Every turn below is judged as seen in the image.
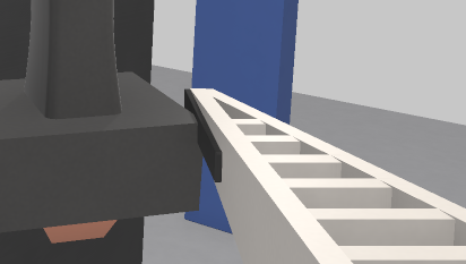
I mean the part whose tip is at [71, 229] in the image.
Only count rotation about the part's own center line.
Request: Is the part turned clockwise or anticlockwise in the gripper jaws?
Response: Anticlockwise
